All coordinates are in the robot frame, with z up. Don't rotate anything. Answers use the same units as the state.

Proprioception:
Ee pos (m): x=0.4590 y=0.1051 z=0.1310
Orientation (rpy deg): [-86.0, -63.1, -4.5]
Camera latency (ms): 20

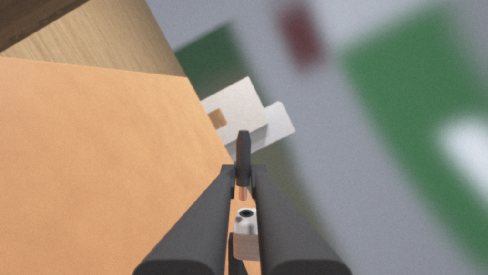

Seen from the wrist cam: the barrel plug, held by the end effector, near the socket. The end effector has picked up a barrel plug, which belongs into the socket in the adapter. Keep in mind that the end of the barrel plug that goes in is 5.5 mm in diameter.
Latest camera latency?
20 ms
